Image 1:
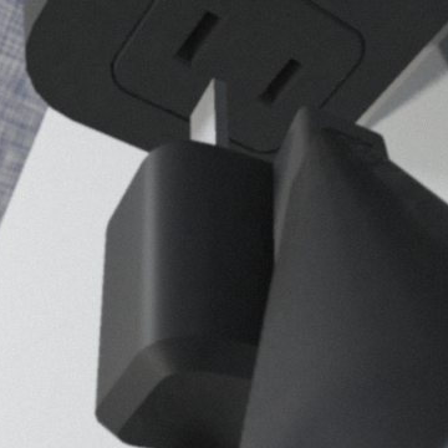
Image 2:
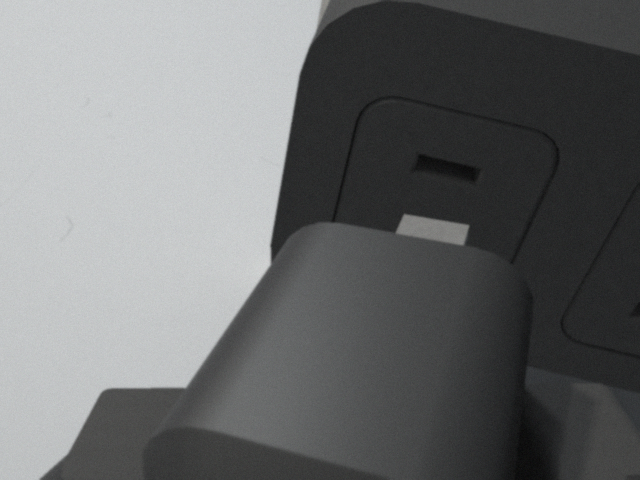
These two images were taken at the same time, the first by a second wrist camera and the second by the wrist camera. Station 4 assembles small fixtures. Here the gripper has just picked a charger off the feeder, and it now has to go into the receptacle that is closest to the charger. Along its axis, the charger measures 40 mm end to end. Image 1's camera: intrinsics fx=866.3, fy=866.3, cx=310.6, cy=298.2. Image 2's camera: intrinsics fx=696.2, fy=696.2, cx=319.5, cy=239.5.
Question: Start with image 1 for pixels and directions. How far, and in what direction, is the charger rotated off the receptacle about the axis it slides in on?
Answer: 11 degrees counterclockwise

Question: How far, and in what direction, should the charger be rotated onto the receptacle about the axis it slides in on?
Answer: 11 degrees clockwise

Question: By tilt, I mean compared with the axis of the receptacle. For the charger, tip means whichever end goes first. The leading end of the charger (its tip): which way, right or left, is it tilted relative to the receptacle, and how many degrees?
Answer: Right, 9°

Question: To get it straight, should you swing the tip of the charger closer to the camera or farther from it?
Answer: farther
